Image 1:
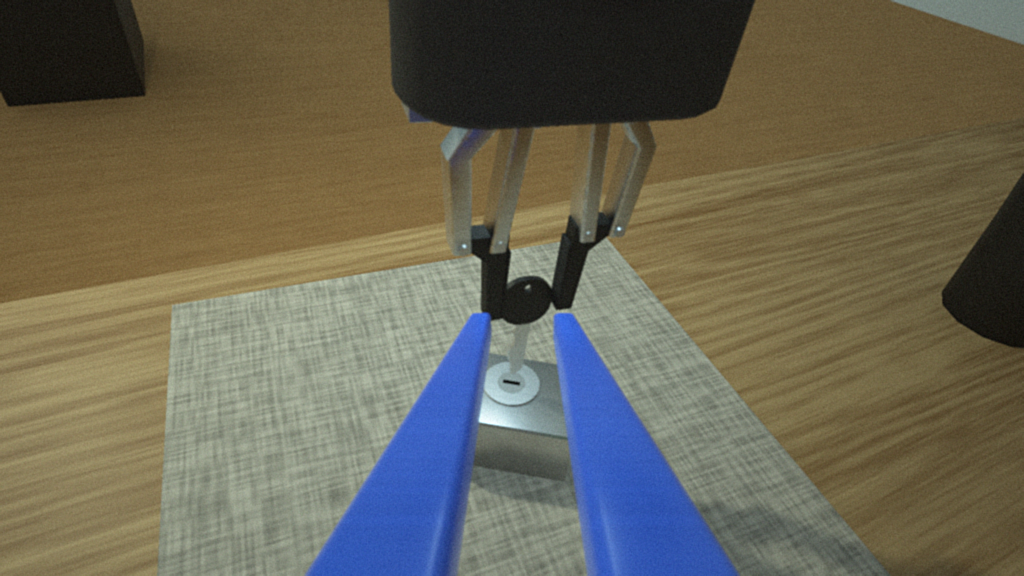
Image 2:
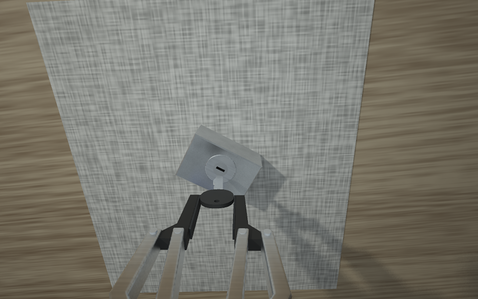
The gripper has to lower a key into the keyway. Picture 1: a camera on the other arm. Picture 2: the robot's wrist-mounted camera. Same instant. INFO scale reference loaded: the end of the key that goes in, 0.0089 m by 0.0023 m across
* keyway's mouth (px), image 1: x=511, y=382
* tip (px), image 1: x=512, y=372
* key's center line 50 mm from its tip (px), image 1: x=526, y=292
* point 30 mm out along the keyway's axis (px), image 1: x=516, y=342
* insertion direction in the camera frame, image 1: [-0.09, 0.76, 0.64]
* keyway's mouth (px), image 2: x=220, y=169
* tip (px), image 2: x=218, y=176
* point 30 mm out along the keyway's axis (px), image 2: x=217, y=183
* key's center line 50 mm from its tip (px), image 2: x=216, y=201
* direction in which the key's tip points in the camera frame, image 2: [-0.07, -0.27, 0.96]
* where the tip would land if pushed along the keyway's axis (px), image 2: x=219, y=171
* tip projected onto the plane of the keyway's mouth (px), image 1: x=510, y=386
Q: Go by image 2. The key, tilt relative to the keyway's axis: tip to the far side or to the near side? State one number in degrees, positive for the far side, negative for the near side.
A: 5
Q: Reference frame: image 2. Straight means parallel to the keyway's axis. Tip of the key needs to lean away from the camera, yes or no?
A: No
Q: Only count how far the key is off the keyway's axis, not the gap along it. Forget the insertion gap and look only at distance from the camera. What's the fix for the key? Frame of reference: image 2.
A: Move it toward the camera.
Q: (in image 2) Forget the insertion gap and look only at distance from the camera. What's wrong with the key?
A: Too far from the camera.
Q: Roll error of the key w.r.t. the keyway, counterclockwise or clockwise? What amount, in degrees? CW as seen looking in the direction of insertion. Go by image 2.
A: counterclockwise, 27°
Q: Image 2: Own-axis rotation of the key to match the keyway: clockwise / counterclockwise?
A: clockwise
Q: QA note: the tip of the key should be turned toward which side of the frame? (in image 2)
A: Right
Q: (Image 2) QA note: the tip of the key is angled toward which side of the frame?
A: Left
